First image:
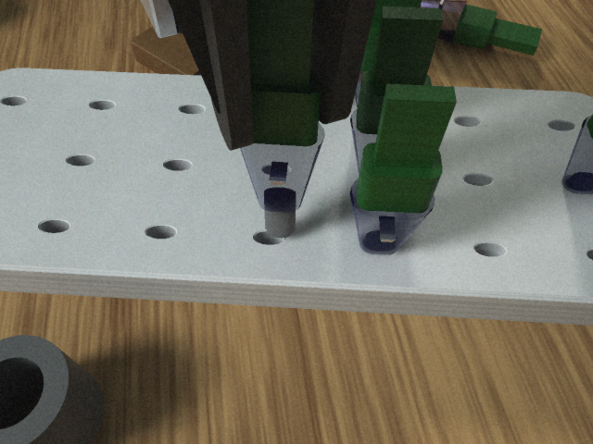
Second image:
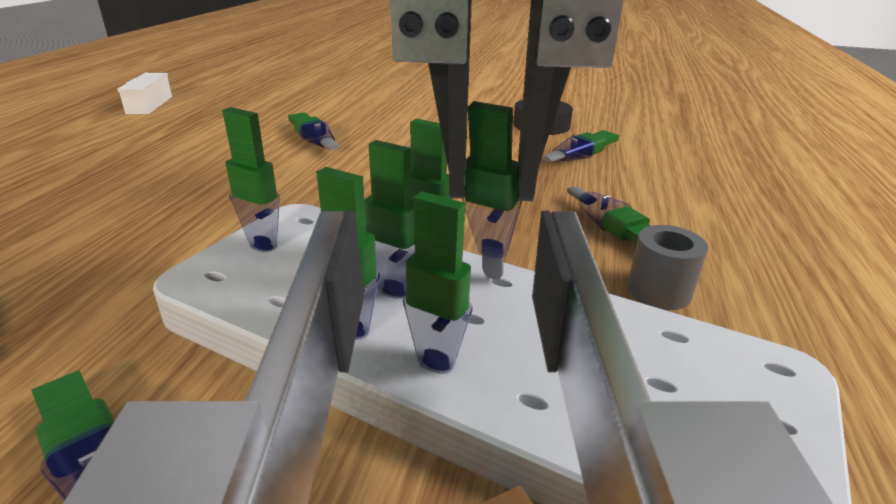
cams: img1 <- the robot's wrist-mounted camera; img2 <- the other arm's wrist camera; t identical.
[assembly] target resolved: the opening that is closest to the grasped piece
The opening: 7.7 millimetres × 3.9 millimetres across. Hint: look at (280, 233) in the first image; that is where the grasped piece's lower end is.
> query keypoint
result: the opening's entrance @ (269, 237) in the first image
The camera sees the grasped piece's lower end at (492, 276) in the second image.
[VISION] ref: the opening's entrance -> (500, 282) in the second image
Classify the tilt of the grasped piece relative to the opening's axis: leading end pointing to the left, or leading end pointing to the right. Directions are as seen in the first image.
left

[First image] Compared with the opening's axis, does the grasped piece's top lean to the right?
yes

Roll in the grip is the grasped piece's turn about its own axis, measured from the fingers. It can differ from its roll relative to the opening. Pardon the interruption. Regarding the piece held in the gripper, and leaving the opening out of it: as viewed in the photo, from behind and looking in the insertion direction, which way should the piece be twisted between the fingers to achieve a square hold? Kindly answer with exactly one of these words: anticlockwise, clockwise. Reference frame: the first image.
anticlockwise

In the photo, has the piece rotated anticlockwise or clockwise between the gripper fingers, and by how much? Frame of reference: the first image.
It has rotated 25° clockwise between the fingers.

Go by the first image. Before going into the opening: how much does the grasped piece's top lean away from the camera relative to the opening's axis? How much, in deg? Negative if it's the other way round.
10

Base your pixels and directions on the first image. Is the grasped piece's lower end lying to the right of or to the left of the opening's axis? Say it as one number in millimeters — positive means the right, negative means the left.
3

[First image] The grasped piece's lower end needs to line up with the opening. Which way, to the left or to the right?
left
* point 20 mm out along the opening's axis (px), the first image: (265, 189)
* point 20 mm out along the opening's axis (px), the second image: (505, 229)
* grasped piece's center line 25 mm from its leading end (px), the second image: (491, 215)
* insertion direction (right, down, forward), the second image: [-0.03, 0.85, 0.53]
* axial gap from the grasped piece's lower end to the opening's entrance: 2 mm
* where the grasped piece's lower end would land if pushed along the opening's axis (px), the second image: (492, 279)
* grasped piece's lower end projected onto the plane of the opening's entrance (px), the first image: (280, 237)
